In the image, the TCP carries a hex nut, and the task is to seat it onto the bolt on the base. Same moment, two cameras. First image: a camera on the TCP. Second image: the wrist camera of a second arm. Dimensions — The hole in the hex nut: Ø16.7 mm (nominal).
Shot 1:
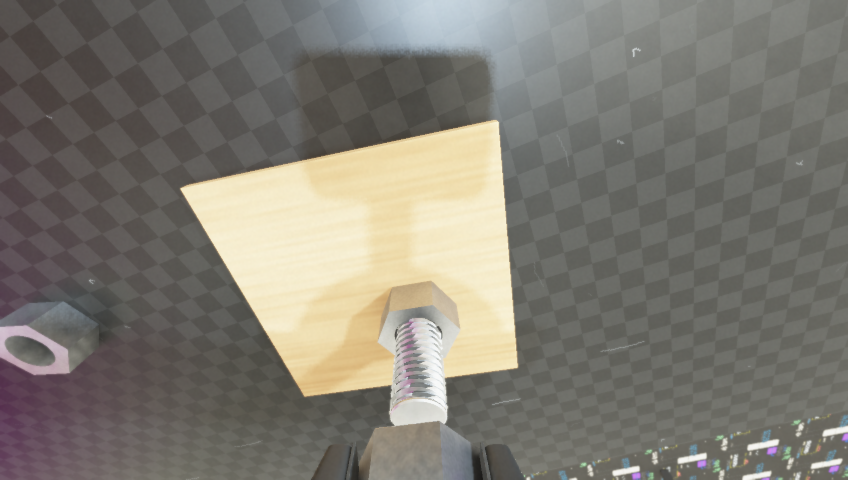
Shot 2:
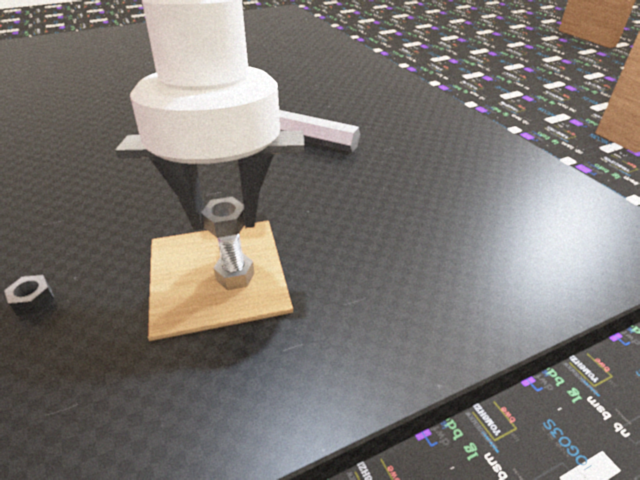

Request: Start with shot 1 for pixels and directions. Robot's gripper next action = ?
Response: It's lined up and straight, so slide it straight on.
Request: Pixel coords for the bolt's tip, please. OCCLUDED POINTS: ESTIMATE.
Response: [418, 418]
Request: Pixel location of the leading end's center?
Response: [418, 454]
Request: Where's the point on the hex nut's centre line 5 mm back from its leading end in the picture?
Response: [418, 478]
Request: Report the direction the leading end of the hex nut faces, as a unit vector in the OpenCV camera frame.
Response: [0.00, -0.48, 0.88]
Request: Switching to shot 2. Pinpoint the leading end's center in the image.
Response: [226, 224]
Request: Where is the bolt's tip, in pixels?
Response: [227, 234]
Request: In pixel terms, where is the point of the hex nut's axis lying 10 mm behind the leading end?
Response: [224, 213]
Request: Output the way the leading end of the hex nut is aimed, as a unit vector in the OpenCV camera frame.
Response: [0.00, 0.76, 0.65]
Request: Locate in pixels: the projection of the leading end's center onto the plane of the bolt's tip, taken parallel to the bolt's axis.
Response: [227, 234]
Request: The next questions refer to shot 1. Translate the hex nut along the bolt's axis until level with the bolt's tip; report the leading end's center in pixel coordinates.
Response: [418, 418]
